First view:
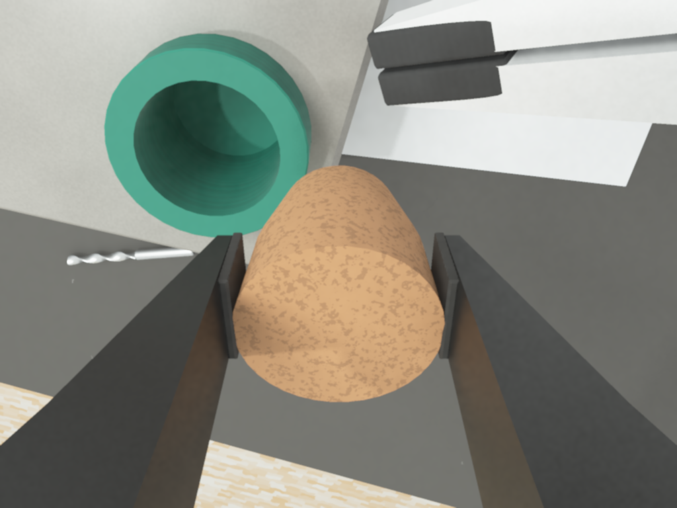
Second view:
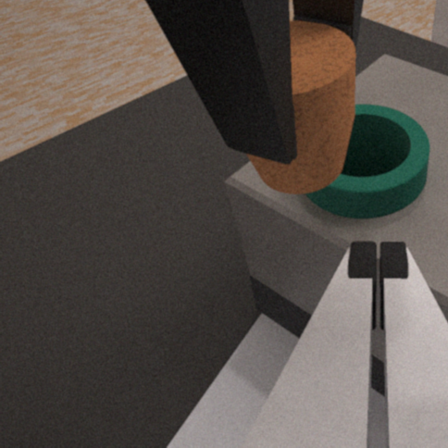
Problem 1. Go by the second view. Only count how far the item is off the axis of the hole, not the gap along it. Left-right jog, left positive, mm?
-20.2 mm
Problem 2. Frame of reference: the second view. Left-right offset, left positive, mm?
20.2 mm
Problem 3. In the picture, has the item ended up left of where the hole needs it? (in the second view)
Yes
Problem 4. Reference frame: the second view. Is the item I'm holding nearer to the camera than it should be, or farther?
It's nearer than it should be.
